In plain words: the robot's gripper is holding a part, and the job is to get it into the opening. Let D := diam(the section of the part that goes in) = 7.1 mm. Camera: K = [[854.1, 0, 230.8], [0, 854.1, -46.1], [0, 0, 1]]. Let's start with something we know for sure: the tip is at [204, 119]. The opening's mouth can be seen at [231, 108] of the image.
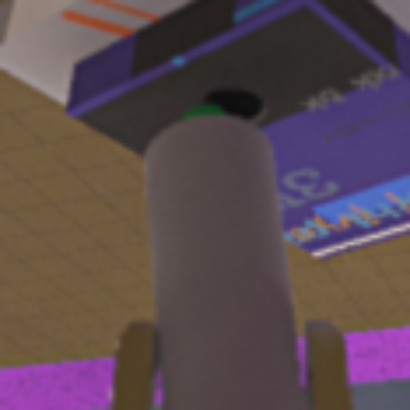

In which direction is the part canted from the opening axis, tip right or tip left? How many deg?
left, 7°
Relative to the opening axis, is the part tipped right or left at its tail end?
right
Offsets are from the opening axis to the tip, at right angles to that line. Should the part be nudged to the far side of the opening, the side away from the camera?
Yes
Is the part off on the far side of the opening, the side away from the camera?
No
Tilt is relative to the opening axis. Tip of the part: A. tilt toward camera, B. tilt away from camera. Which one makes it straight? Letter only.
A
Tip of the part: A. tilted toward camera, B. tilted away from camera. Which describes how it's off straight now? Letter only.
B
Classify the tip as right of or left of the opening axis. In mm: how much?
left, 3.3 mm
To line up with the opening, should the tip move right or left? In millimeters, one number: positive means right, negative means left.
3.3
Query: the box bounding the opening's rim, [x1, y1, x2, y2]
[199, 90, 263, 125]
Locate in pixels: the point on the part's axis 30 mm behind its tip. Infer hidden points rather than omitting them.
[229, 361]
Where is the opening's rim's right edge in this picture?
[263, 110]
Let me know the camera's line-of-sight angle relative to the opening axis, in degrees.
58°
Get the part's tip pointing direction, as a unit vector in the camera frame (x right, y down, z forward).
[-0.10, -0.58, 0.80]
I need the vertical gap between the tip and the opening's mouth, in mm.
3.9 mm
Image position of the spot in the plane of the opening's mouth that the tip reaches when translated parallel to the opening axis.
[206, 91]
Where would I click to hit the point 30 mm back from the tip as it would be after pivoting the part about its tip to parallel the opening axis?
[187, 389]
